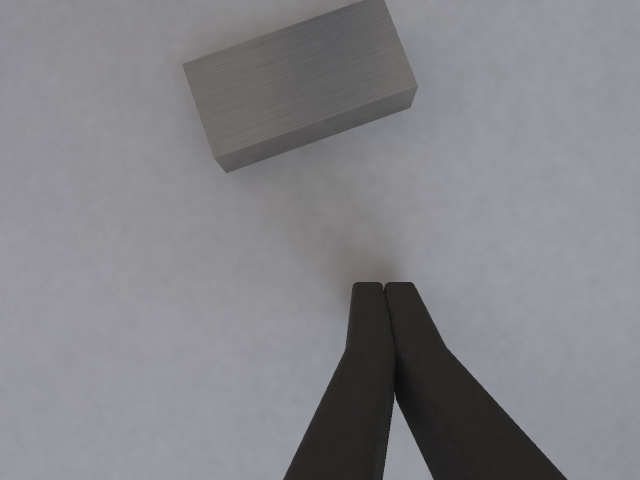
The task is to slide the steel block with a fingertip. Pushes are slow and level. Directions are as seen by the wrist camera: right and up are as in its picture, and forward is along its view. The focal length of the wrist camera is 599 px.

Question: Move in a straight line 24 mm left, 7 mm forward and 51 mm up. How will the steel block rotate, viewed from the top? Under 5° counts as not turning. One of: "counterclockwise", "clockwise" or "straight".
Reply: clockwise
